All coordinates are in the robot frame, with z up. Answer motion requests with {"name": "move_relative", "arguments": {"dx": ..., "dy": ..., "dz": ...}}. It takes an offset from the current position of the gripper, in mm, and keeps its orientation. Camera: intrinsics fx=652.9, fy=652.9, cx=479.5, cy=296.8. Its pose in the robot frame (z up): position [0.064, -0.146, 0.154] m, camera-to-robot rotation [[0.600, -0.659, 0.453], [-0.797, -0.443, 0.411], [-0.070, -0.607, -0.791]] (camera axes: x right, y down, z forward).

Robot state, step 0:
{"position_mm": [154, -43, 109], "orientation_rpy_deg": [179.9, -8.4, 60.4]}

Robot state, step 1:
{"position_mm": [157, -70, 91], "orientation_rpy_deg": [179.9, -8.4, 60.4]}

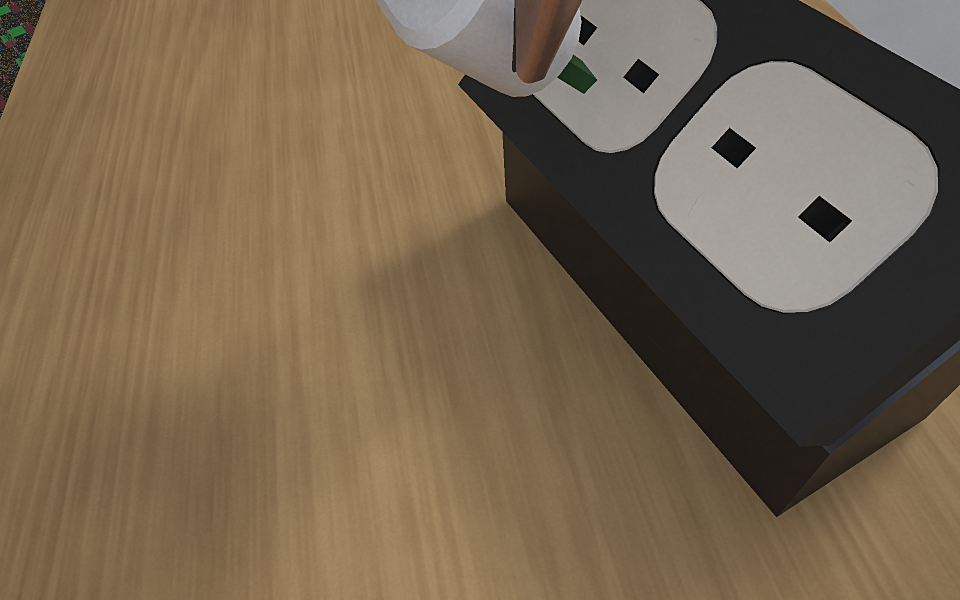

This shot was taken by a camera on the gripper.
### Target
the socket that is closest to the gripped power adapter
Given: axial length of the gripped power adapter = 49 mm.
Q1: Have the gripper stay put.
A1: {"name": "move_relative", "arguments": {"dx": 0, "dy": 0, "dz": 0}}
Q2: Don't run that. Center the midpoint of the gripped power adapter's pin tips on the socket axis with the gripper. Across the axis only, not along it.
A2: {"name": "move_relative", "arguments": {"dx": 1, "dy": -8, "dz": 4}}
